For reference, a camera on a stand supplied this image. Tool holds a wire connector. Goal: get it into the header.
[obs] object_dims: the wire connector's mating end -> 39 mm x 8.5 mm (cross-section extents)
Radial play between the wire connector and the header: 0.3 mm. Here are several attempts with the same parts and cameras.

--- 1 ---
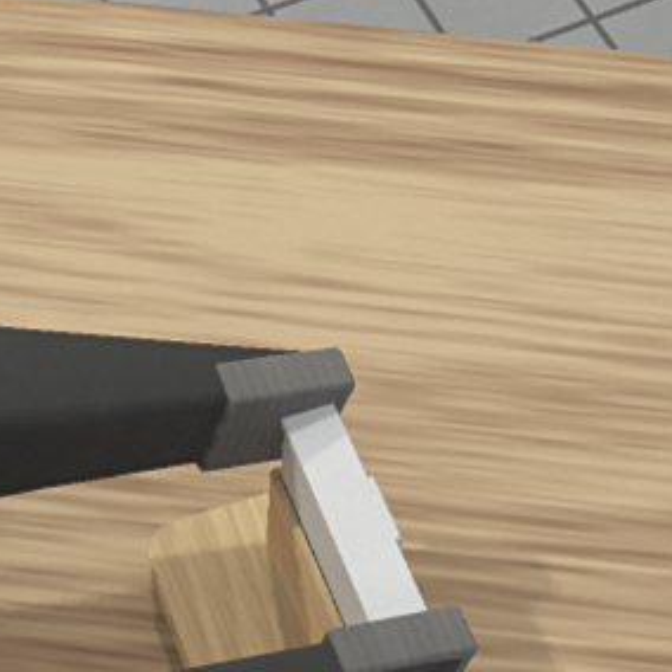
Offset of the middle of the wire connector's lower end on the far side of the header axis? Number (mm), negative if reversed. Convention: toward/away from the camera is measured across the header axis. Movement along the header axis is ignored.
0.0
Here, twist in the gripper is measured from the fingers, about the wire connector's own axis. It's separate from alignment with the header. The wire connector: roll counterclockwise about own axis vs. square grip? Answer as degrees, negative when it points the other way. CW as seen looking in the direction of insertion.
0
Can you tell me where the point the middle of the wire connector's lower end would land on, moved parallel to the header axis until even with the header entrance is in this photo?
(347, 567)

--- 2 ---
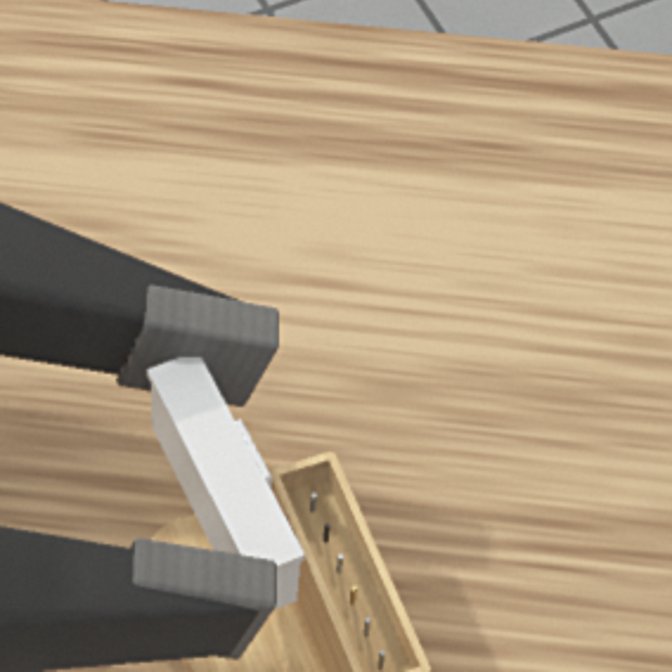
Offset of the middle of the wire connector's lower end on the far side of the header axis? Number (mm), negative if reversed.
7.0
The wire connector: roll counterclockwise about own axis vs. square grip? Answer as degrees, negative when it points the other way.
26
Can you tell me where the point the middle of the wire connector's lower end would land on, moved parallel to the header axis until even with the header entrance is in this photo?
(222, 517)

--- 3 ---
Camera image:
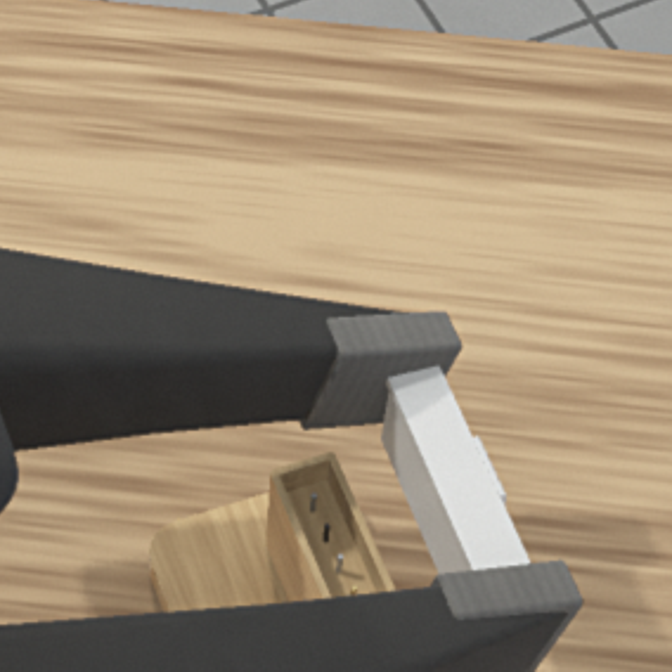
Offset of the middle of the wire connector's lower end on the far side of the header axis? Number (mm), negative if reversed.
8.8
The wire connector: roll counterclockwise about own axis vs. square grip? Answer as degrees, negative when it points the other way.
0
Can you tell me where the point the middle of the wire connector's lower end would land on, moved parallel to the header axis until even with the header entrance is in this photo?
(445, 536)

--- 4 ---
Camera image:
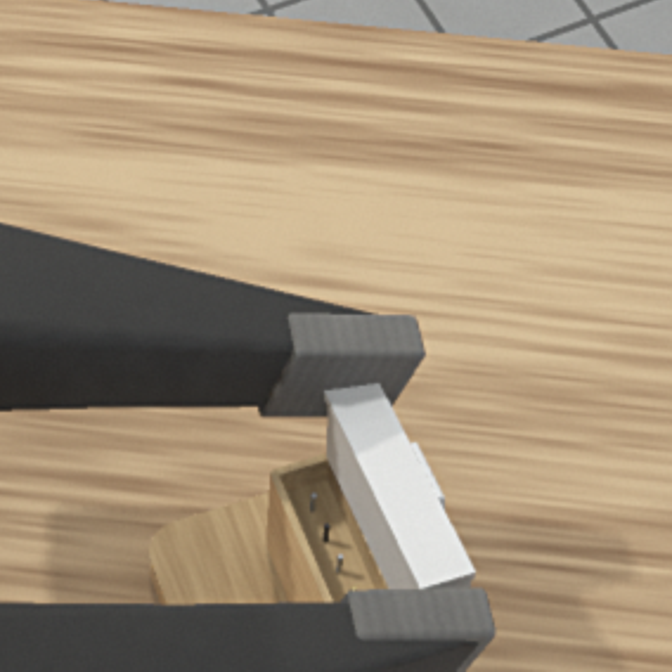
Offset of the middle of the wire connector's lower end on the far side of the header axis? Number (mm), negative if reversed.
4.5
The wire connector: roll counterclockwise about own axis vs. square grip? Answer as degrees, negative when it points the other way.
10
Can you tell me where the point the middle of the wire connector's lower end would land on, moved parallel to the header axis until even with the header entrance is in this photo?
(393, 550)

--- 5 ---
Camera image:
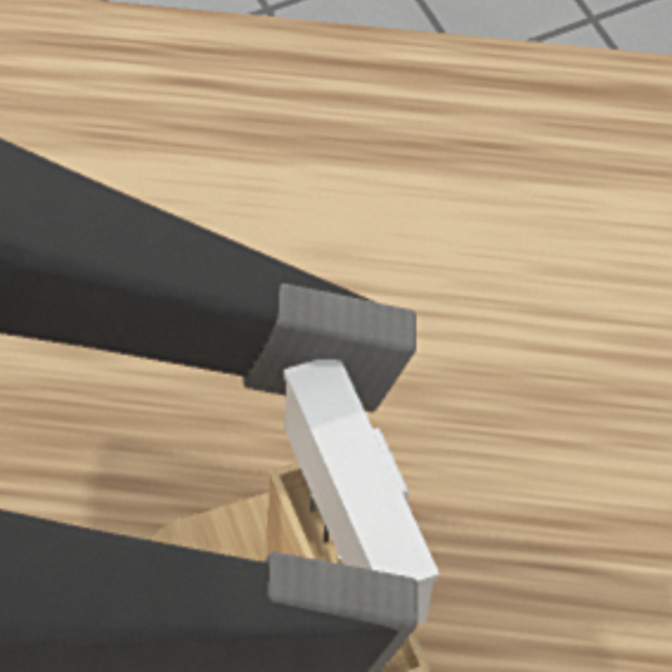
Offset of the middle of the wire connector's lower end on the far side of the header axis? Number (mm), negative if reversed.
0.1
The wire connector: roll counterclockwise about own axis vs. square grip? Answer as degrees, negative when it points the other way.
23
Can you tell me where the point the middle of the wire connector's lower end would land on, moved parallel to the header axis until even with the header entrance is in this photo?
(347, 567)

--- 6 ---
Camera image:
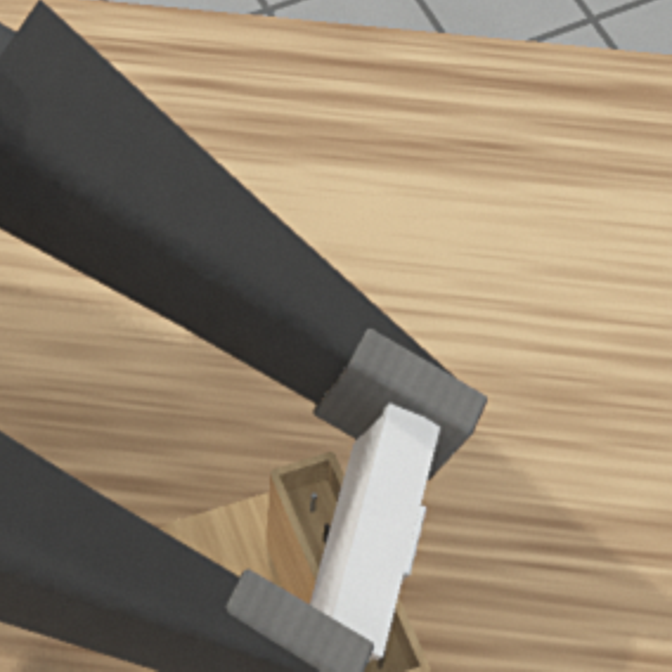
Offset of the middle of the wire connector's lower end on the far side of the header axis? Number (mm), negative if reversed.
-0.1
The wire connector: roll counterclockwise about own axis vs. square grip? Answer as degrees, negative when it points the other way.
11
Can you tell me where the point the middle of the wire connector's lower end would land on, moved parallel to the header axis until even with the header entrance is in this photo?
(347, 568)

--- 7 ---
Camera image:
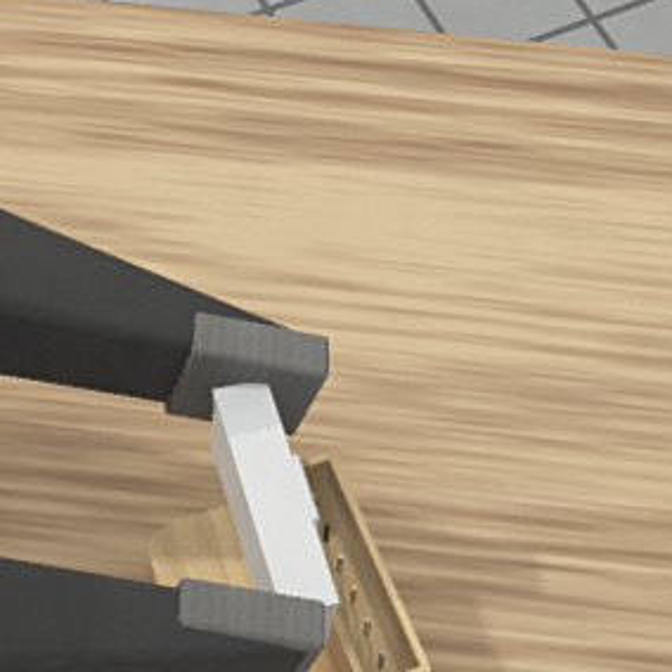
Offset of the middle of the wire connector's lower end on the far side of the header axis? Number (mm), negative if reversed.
1.4
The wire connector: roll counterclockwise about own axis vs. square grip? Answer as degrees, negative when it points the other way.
18
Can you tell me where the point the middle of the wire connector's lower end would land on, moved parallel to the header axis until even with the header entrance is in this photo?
(266, 551)

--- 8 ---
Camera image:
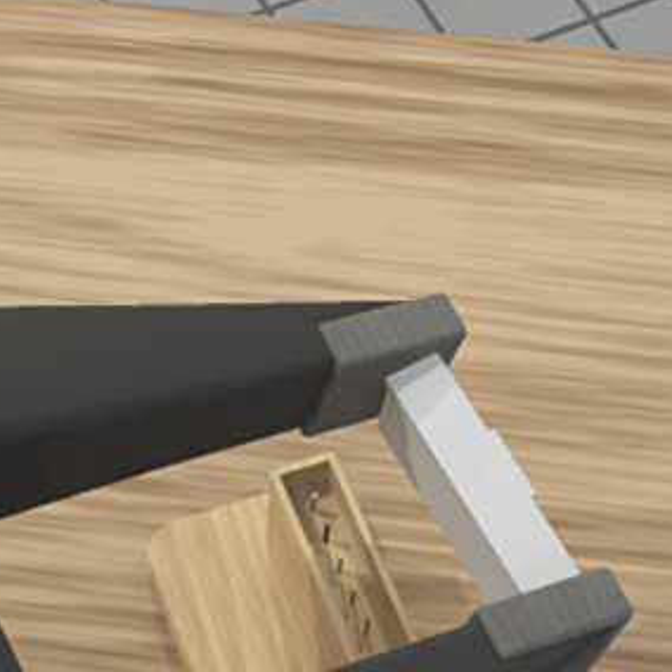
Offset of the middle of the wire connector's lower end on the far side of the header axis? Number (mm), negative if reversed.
-2.9
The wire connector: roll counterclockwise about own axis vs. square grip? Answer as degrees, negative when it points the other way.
4
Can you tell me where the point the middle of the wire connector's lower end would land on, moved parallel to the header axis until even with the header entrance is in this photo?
(449, 603)
